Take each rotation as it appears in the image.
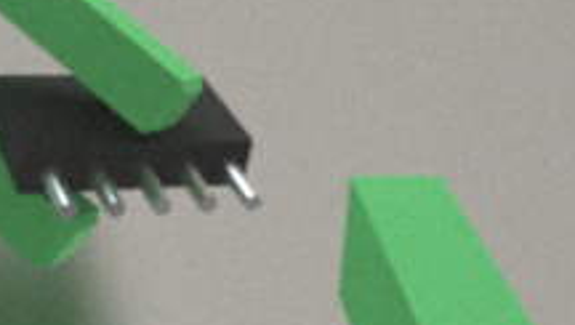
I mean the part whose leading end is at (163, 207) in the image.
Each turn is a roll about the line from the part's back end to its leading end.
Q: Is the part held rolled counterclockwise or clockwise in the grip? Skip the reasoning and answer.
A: counterclockwise
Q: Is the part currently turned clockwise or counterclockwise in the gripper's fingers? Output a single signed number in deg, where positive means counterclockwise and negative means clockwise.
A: 30
